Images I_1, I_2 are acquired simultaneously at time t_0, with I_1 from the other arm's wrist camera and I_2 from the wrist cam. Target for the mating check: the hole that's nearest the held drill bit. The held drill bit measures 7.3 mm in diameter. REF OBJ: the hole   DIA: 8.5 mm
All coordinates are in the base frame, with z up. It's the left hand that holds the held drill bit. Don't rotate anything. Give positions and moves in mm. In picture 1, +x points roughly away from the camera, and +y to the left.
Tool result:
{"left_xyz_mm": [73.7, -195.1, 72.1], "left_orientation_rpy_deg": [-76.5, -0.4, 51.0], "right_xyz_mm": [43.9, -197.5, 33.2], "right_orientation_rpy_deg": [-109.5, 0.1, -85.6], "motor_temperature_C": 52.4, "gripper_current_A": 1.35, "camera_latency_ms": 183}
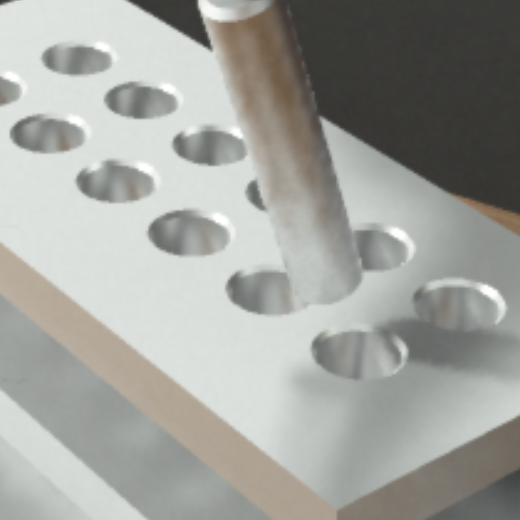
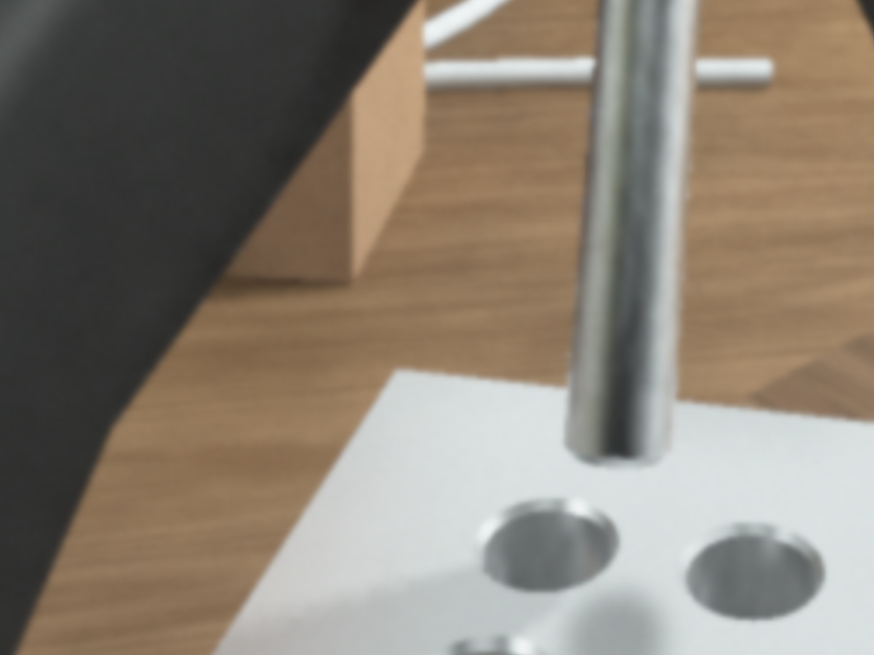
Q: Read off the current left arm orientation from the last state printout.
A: [-76.5, -0.4, 51.0]
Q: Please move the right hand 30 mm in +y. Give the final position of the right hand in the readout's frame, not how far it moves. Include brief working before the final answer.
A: Now at [43.9, -197.5, 33.2]
Move by [0.0, 30.0, 0.0]
x: 43.9 + 0.0 = 43.9
y: -197.5 + 30.0 = -167.5
z: 33.2 + 0.0 = 33.2
Answer: [43.9, -167.5, 33.2]
